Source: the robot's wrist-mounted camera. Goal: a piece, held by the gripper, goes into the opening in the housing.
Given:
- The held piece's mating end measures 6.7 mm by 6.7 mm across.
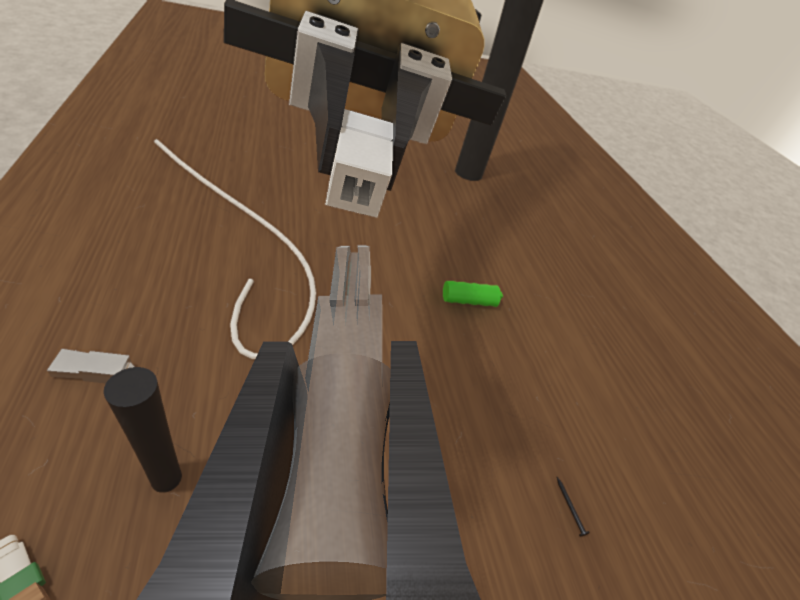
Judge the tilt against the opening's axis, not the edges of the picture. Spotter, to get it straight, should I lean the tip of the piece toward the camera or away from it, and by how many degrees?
Toward the camera, 8°
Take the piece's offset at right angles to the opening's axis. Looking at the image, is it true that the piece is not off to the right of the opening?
No
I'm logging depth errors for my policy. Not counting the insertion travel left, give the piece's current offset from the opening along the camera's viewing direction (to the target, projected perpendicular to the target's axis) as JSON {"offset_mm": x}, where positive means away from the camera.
{"offset_mm": -2.8}
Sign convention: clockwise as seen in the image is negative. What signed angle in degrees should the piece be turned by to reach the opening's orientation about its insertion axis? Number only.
-18
